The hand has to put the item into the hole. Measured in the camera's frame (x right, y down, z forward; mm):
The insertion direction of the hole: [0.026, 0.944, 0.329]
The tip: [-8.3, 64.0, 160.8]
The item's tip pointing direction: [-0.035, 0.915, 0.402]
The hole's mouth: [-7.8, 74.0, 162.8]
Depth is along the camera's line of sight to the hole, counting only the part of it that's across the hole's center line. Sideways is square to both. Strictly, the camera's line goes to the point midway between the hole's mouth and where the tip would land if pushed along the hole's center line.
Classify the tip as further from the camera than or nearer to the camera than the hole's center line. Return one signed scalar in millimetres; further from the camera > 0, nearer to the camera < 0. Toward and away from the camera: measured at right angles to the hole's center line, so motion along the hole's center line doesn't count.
+1.4
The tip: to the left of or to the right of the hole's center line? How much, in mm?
Left, 0.2 mm
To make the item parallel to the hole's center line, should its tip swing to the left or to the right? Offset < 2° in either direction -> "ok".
Right
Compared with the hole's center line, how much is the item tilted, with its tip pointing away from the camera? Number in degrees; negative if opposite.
+5
